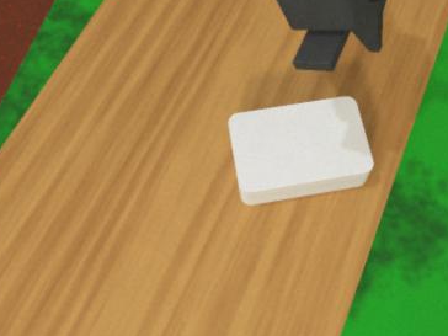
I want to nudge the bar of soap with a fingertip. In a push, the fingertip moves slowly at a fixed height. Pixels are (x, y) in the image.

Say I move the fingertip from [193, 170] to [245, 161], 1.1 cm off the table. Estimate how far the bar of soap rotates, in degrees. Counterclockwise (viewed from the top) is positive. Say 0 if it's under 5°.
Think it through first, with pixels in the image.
In the image, it goes mostly right.
The center of mass is at [298, 150].
The push's line passes through the center of mass.
Pushing right, through the center of mass, slides it with almost no turn.
Answer: 0
